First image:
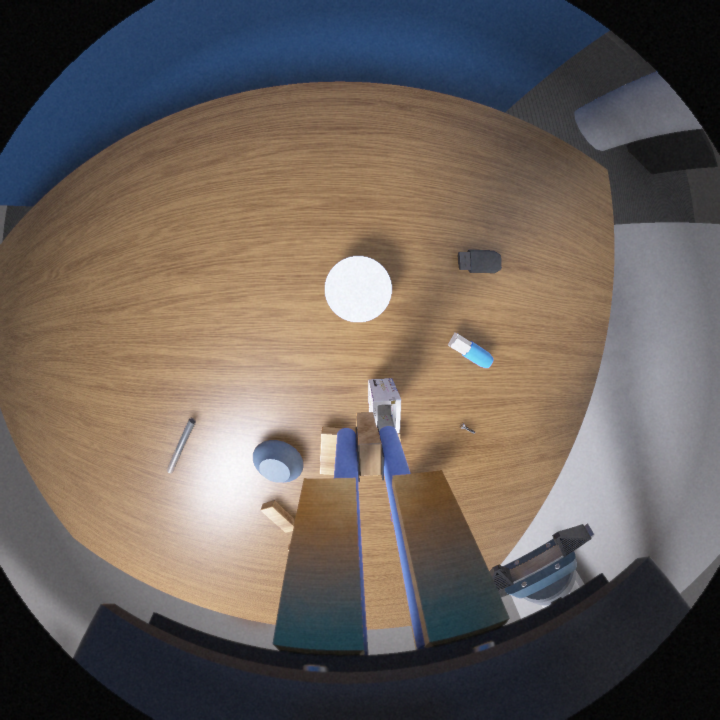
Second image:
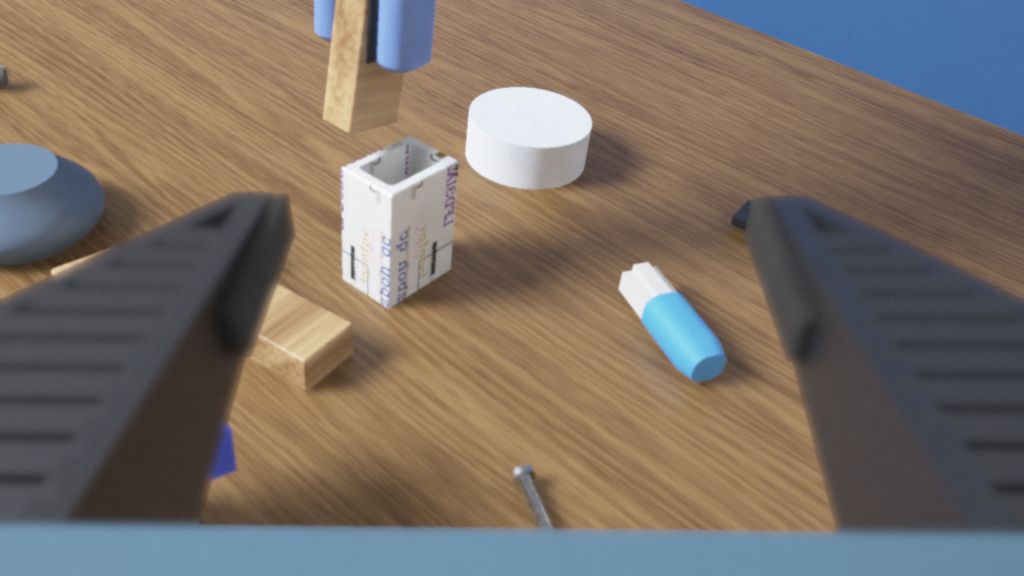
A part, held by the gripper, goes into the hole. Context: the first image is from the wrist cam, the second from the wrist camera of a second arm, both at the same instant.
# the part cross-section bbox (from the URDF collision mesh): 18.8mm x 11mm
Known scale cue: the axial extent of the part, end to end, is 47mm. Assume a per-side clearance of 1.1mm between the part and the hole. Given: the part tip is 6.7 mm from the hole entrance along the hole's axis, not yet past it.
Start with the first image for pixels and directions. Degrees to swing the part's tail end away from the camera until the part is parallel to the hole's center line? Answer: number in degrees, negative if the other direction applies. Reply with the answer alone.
+10
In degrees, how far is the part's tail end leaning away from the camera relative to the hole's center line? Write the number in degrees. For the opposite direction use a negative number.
-10
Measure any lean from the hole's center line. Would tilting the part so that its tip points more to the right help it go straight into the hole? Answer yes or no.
yes
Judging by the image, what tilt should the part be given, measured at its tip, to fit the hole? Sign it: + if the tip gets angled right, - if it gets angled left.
2°
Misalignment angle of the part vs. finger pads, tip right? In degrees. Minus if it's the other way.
0
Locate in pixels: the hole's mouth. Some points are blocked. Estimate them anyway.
(386, 417)
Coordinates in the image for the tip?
(364, 425)
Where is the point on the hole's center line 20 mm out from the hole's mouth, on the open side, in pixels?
(391, 434)
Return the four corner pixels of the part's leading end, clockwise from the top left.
(357, 412), (372, 412), (372, 436), (357, 437)
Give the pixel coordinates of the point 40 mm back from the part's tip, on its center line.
(369, 453)
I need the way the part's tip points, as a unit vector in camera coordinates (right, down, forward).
[-0.04, -0.13, 0.99]
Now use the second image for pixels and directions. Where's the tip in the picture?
(360, 122)
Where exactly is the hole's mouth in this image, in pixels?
(401, 163)
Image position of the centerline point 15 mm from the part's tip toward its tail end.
(367, 70)
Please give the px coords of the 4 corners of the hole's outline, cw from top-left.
(356, 167), (410, 142), (444, 160), (391, 187)
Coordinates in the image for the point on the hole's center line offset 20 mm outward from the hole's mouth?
(403, 98)
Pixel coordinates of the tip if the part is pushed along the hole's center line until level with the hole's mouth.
(360, 143)
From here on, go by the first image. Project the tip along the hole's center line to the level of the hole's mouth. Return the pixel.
(364, 419)
